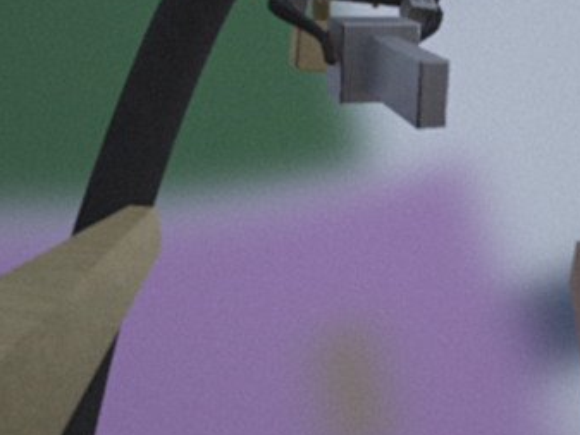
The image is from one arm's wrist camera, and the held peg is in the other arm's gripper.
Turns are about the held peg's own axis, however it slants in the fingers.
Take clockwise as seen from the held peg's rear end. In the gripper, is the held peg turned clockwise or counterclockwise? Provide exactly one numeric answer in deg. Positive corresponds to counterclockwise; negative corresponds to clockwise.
-6

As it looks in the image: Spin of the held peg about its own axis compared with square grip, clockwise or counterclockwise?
Counterclockwise

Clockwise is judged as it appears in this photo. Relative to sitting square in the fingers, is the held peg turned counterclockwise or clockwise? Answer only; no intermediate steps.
Counterclockwise
